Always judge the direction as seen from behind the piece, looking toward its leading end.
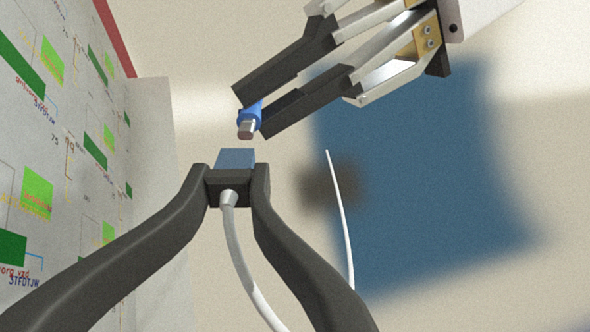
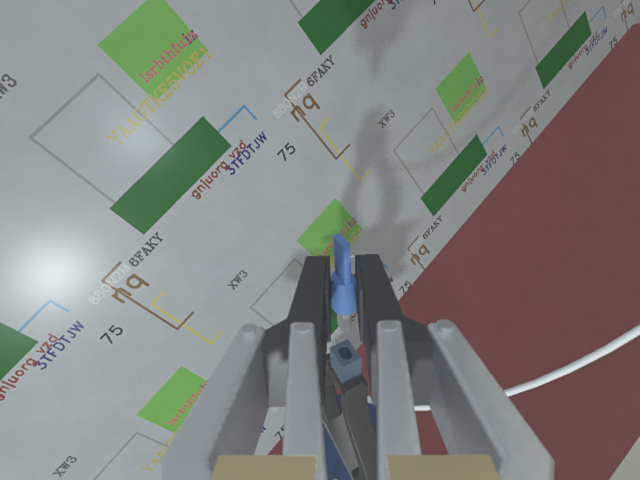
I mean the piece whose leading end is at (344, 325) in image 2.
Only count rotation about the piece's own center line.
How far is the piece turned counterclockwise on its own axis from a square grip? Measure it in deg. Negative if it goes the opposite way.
28
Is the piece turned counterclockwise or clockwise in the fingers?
counterclockwise
